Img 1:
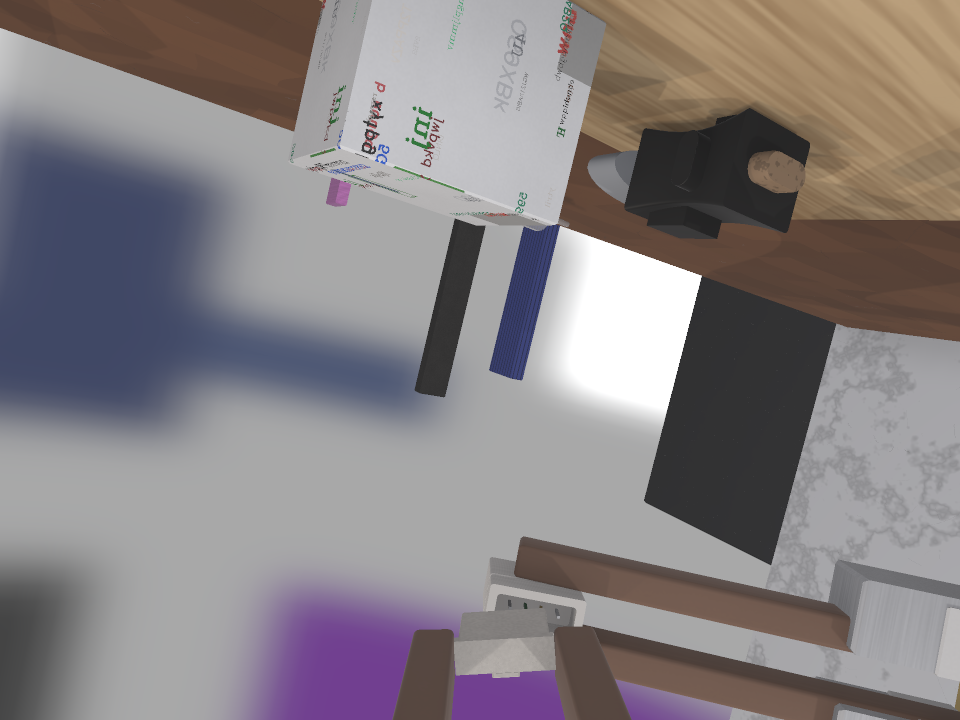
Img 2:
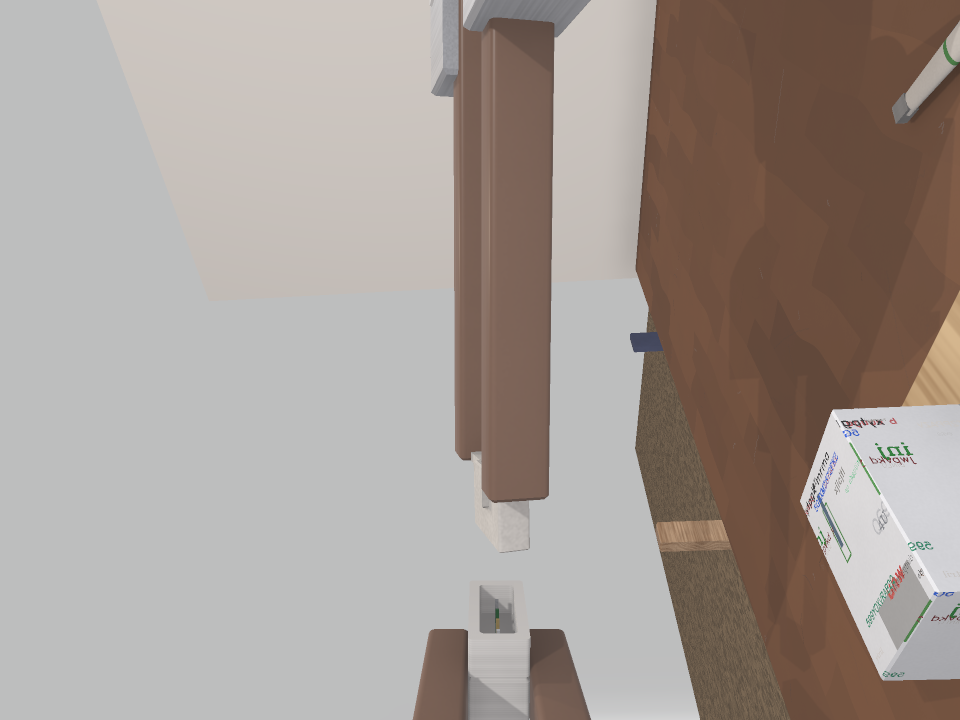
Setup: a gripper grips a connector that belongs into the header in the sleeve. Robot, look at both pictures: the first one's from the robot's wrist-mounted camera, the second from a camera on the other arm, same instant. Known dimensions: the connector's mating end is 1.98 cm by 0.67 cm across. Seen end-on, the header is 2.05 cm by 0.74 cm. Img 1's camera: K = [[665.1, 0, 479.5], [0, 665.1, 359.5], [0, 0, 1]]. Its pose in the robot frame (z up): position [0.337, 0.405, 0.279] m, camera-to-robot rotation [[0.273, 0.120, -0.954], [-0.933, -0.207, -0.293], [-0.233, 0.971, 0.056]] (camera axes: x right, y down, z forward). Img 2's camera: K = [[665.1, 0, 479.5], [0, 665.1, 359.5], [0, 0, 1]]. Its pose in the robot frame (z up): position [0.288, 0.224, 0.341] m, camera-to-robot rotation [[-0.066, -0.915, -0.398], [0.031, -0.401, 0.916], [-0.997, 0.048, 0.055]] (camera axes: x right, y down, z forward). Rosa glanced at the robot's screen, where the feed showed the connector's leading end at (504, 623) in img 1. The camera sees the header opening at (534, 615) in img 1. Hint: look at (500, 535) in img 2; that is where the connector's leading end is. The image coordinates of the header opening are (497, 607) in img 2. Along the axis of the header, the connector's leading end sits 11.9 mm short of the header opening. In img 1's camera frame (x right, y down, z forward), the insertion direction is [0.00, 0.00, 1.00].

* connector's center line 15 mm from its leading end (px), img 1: (504, 653)
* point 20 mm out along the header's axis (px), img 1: (541, 649)
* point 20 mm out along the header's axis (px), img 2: (497, 512)
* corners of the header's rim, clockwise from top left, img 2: (479, 584), (513, 584), (518, 633), (479, 633)
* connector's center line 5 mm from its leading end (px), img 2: (500, 513)
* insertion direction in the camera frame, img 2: [0.00, 0.99, 0.11]
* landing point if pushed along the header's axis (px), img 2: (500, 588)
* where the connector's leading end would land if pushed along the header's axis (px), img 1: (502, 605)
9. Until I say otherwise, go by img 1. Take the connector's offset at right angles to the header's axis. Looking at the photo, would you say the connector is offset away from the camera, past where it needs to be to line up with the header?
No
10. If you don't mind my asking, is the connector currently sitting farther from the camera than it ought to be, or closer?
closer
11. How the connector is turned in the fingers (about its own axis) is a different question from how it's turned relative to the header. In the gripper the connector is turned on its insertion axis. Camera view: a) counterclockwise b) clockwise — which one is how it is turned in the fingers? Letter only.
a
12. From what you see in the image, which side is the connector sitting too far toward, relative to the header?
The left
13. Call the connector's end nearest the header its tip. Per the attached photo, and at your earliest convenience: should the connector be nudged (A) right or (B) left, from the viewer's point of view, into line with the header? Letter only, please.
A
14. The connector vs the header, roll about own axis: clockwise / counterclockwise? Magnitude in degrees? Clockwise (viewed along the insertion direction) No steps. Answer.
counterclockwise, 15 degrees
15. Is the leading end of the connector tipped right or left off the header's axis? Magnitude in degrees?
right, 2 degrees
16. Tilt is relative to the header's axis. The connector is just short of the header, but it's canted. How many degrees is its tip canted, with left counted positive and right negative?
-2°
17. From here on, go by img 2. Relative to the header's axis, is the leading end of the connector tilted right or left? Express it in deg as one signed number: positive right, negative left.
+1
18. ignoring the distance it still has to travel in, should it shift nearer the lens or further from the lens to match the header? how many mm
nearer the lens, 8.5 mm
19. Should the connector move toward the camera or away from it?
toward
